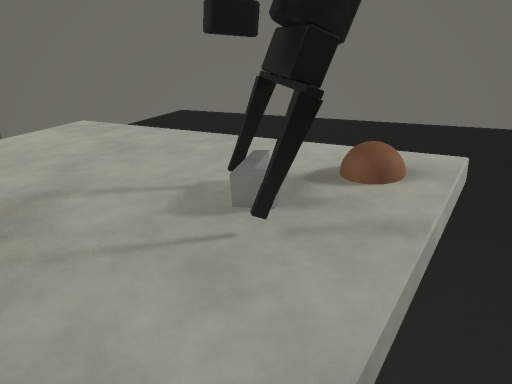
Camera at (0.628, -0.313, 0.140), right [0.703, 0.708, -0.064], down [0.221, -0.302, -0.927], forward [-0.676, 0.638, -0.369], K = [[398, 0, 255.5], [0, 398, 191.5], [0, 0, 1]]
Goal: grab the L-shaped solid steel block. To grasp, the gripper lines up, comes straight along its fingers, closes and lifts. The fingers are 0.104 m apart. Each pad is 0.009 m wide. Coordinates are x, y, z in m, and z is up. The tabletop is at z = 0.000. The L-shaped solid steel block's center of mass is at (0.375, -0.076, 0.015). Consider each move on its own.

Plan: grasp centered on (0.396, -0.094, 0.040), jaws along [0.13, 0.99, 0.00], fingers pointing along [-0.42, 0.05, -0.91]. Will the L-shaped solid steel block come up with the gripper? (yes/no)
no

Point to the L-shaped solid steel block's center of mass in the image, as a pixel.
(254, 179)

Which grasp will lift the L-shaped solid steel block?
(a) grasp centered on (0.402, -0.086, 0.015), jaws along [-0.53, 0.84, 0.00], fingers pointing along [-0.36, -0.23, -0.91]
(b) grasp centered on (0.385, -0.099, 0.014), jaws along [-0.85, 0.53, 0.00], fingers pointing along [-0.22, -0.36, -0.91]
(a)

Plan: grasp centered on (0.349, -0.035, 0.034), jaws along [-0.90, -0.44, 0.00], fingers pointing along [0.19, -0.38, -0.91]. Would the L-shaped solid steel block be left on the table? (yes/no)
yes

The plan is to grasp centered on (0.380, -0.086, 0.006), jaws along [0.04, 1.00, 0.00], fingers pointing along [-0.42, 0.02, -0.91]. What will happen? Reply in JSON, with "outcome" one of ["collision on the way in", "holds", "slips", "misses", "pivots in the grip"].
{"outcome": "holds"}

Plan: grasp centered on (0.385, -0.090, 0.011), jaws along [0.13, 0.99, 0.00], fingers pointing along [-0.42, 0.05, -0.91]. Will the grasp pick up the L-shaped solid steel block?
Yes.

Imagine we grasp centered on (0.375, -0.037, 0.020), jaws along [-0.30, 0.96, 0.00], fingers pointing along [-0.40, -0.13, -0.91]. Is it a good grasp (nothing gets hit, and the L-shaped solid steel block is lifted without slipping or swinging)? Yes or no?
No

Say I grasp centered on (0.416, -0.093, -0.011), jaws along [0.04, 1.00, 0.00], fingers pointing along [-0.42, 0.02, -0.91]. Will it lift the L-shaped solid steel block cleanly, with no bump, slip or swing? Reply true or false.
false
